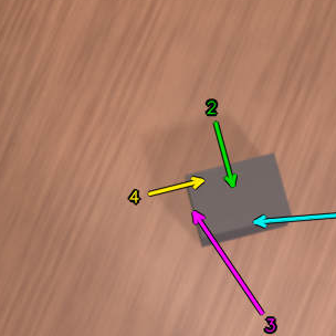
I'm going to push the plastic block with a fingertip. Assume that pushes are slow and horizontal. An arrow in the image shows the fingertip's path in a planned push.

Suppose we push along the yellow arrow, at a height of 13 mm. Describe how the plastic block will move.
It slides, and turns clockwise by about 25° (seen from above).

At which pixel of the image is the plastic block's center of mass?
(237, 201)
